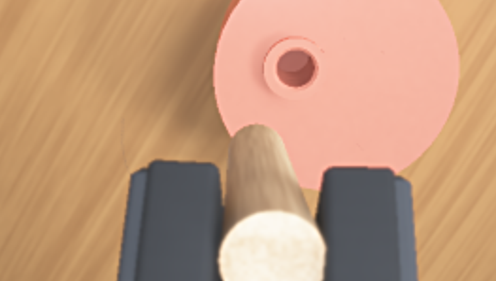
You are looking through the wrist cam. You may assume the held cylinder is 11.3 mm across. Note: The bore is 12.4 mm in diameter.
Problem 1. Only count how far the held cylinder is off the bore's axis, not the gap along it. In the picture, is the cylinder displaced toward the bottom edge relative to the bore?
No
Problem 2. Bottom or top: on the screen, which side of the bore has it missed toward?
top
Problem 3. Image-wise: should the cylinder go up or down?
Down
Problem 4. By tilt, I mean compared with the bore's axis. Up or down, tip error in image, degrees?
Down 10°
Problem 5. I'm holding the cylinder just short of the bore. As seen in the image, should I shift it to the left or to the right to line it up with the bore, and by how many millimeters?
To the right, 13.9 mm
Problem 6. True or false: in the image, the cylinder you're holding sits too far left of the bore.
True
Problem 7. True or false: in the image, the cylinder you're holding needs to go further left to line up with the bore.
False
